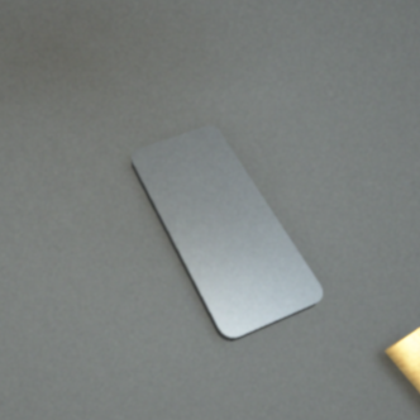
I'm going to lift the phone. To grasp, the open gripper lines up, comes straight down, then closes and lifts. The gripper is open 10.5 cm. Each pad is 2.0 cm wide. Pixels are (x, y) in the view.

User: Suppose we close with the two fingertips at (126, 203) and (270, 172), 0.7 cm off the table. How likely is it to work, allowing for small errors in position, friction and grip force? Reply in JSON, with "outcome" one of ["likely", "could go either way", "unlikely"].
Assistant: {"outcome": "could go either way"}
